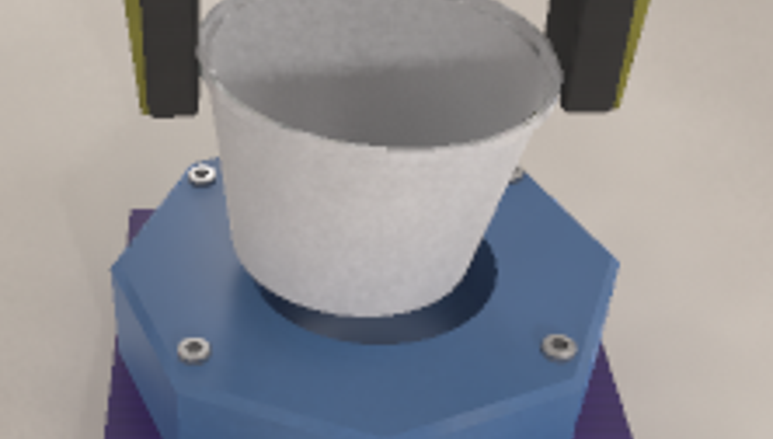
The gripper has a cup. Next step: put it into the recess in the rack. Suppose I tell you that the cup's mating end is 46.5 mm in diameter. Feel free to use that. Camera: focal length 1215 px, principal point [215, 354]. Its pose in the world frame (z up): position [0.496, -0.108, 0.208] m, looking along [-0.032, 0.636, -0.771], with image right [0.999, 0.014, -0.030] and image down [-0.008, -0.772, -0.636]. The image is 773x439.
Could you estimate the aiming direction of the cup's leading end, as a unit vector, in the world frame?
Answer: [-0.07, -0.13, -0.99]

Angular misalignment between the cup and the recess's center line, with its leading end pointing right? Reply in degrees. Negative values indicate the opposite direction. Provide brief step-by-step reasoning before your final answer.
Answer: Leading end at [350, 238]
30 mm back along its center line: [369, 104]
If it were straight, that would be at [358, 104]
The difference has a component of 11.6 px right
At about 5.62 px/mm, that's 11.6 / 5.62 = 2.1 mm
Its back end leans asin(2.1 / 30) = 4° that way, so its leading end points left
Answer: -4

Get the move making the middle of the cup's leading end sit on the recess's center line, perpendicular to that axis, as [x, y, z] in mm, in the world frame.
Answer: [4.7, -0.5, 0.1]

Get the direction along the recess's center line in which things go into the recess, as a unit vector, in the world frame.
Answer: [0.00, -0.13, -0.99]

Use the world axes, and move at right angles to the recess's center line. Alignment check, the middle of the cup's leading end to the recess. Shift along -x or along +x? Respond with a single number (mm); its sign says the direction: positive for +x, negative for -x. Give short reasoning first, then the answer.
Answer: Move right ≈ 4.7 mm, along [0.99, -0.11, 0.01]
Move farther from the camera ≈ 0.0 mm, along [0.11, 0.98, -0.13]
x: 4.7 × 0.99 + 0.0 × 0.11 = 4.7 mm
Answer: 4.7
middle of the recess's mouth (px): [372, 262]
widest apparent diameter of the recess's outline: 247 px
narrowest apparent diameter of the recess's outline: 153 px
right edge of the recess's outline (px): [497, 269]
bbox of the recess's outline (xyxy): [251, 191, 497, 344]
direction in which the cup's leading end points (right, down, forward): [-0.04, 0.73, 0.68]
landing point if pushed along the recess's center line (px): [348, 260]
